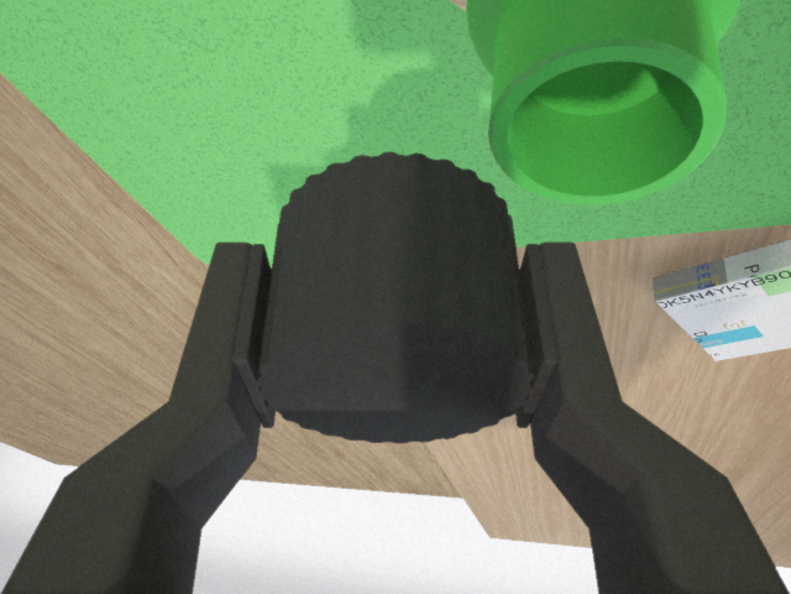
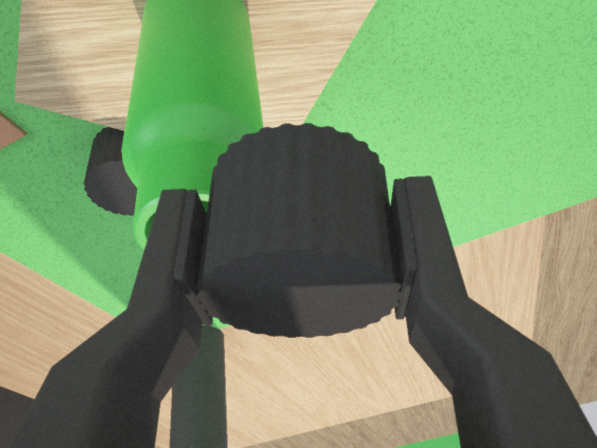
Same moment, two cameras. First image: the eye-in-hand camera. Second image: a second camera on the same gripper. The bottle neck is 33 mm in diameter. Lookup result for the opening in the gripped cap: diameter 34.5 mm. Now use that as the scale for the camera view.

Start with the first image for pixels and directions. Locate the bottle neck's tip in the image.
[601, 137]
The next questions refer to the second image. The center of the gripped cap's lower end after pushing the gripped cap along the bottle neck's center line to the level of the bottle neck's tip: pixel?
[294, 163]
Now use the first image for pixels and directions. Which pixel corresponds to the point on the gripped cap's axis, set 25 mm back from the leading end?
[395, 368]
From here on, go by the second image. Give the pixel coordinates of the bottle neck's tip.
[195, 233]
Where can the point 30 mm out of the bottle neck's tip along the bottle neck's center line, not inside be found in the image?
[194, 332]
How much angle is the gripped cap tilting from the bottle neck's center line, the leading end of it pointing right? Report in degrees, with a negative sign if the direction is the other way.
7
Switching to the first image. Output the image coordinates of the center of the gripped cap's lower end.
[395, 239]
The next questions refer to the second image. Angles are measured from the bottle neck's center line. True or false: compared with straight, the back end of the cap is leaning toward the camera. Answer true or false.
false
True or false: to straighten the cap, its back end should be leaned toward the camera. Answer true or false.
true
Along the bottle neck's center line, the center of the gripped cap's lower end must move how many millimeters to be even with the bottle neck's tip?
8.0 mm
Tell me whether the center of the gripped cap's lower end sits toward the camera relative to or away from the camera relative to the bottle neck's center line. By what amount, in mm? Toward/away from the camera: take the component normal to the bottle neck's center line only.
Toward, 24.1 mm
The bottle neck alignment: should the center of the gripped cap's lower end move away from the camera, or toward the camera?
Away
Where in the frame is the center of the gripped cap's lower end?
[298, 186]
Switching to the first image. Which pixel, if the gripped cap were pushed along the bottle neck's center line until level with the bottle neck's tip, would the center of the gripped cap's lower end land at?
[401, 203]
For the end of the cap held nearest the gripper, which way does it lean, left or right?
right
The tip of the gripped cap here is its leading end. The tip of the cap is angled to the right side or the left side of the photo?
It is angled to the left side.
